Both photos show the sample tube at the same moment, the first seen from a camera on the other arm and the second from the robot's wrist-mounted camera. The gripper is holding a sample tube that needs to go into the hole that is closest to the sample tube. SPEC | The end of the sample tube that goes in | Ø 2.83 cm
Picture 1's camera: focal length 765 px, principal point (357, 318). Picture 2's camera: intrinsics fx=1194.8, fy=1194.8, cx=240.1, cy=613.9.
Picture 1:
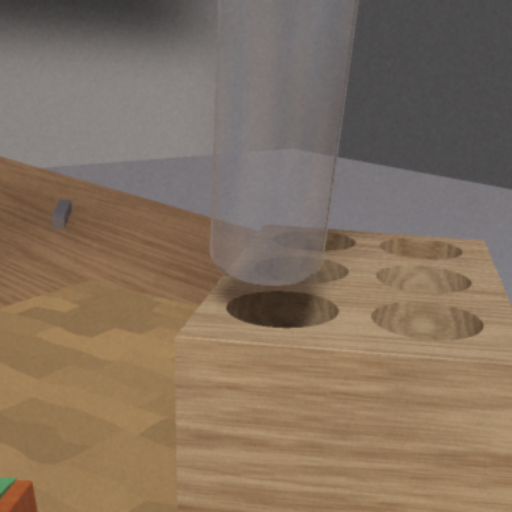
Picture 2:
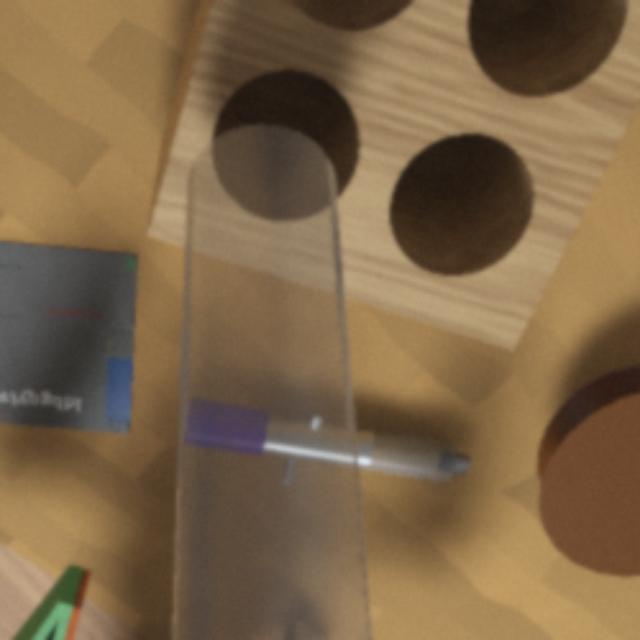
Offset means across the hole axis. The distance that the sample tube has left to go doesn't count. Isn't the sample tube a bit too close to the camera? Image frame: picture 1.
Yes
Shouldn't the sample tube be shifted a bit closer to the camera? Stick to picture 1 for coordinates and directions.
No
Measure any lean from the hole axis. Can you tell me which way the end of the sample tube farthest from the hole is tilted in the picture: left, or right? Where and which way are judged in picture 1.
Right
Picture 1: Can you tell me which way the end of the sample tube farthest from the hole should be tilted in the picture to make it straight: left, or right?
Left
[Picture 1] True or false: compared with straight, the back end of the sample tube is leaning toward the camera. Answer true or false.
true
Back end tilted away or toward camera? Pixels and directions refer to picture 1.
toward
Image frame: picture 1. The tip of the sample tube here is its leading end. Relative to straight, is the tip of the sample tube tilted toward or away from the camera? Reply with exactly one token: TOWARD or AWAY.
AWAY
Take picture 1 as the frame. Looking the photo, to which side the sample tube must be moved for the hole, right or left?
Right
